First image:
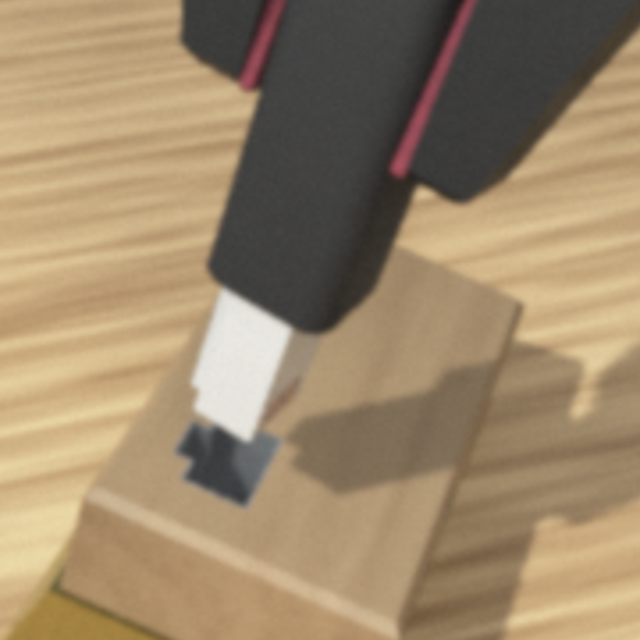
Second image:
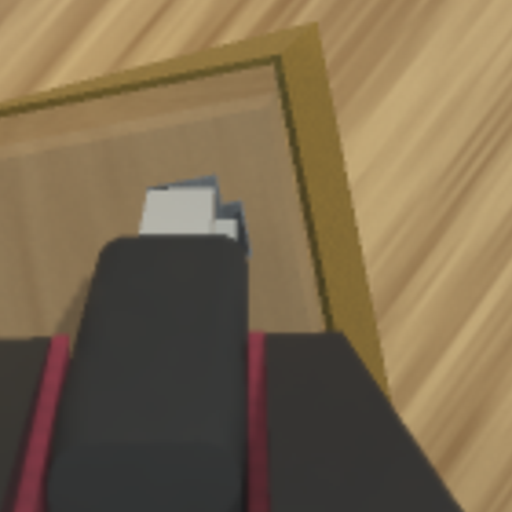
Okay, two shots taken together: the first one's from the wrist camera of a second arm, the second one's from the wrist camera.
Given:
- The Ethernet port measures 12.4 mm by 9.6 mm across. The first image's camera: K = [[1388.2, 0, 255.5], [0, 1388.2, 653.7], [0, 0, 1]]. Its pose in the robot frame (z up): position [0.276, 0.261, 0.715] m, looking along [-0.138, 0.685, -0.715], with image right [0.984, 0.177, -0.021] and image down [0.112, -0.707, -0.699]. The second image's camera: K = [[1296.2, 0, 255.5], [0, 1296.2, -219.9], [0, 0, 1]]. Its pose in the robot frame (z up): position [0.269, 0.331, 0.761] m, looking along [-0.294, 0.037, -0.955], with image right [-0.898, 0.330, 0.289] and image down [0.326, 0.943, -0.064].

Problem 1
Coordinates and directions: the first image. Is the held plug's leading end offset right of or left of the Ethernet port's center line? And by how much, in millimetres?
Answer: left, 0.5 mm
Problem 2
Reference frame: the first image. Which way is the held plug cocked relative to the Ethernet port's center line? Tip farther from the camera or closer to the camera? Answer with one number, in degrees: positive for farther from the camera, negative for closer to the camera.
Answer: -4
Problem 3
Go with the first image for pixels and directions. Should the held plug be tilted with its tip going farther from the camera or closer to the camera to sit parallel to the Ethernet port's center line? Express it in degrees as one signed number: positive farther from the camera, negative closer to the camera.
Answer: 4
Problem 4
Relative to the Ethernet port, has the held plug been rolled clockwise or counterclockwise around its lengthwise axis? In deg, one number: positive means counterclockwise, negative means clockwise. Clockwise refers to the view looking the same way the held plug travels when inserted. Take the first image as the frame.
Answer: -10
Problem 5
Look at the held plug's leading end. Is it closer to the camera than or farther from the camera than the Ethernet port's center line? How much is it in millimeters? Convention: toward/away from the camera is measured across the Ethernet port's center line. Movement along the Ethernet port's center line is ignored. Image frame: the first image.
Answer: closer, 3.2 mm
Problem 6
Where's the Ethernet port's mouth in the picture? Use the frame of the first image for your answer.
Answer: [233, 459]
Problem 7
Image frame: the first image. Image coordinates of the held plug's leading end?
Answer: [247, 402]
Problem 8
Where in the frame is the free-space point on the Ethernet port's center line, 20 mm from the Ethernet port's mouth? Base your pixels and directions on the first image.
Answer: [283, 316]
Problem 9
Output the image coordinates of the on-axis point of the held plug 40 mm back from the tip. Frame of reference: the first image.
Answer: [383, 27]
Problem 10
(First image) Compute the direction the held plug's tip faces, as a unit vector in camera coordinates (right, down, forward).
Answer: [-0.28, 0.64, 0.71]
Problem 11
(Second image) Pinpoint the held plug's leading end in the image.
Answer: [181, 244]
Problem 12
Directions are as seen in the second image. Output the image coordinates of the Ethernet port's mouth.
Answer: [192, 238]
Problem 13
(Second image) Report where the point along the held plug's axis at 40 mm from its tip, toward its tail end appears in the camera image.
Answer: [153, 477]
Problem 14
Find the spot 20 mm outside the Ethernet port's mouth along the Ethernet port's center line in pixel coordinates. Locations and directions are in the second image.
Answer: [181, 311]
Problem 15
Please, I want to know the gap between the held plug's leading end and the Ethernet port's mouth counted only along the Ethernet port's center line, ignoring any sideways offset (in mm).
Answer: 10.9 mm
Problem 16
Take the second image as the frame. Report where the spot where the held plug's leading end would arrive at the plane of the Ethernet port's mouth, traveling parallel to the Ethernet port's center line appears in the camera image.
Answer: [187, 209]
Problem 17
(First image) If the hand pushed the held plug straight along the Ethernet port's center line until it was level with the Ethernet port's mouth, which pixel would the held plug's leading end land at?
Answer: [221, 476]
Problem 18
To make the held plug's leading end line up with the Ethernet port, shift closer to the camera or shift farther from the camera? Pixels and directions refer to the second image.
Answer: farther
